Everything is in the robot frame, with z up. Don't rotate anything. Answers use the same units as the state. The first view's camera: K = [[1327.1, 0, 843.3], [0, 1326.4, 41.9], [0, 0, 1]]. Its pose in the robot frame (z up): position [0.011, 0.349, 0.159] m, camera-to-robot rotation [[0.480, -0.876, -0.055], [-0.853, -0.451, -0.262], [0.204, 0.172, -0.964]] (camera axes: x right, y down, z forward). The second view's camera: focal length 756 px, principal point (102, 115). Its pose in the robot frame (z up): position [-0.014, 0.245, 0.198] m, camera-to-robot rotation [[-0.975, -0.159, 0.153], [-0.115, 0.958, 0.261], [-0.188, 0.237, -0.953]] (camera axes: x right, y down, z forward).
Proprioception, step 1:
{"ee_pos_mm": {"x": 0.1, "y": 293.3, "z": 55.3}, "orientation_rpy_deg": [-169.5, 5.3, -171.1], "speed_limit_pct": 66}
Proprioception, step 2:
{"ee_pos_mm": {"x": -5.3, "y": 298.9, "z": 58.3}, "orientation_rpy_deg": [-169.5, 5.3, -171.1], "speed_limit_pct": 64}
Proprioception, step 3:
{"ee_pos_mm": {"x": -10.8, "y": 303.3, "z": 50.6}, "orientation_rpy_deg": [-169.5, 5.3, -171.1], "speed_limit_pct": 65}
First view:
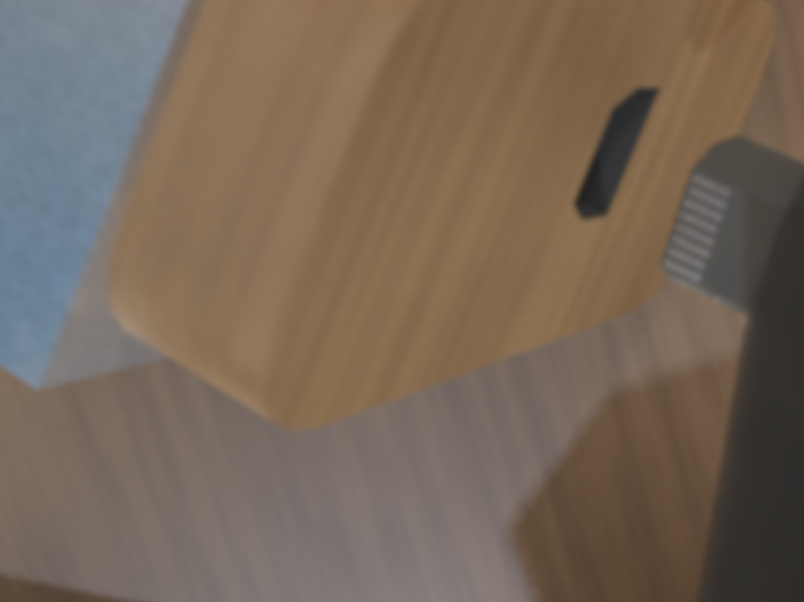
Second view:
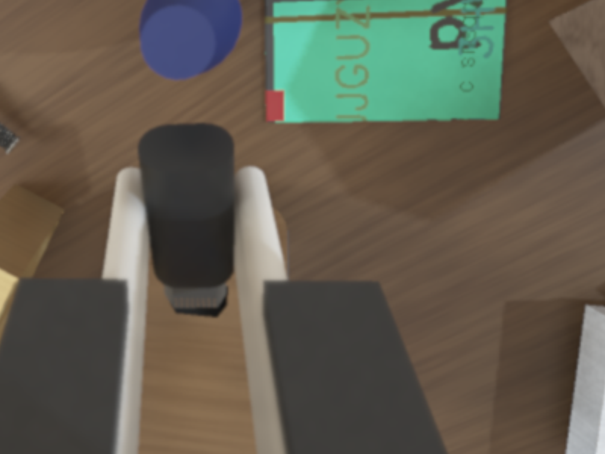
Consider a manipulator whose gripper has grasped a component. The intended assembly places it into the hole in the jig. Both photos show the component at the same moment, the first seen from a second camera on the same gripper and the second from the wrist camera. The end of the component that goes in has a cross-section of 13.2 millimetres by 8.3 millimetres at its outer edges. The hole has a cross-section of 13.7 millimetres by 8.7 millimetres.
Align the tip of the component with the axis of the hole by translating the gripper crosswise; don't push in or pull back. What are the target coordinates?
{"x": -10.8, "y": 300.7, "z": 46.1}

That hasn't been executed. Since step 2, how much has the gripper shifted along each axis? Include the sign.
{"x": -5.5, "y": 4.4, "z": -7.7}

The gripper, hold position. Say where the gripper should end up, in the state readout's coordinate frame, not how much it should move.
{"x": -10.8, "y": 303.3, "z": 50.6}

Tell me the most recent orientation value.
[-169.5, 5.3, -171.1]
